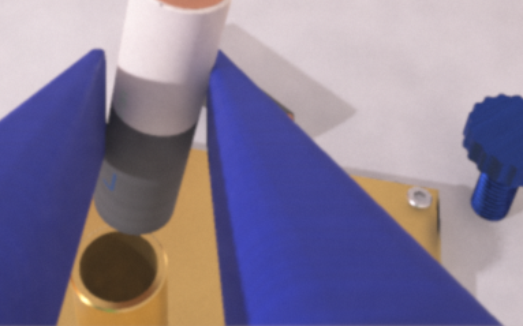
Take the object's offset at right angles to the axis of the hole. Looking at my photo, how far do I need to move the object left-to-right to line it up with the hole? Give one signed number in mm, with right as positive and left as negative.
-4 mm
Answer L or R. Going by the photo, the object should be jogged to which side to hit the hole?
L
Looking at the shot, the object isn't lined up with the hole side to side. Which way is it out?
Right
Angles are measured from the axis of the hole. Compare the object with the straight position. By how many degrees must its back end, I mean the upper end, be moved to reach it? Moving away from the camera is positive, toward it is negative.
-1.6°
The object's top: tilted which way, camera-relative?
Away from the camera.
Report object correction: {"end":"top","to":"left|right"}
{"end":"top","to":"left"}
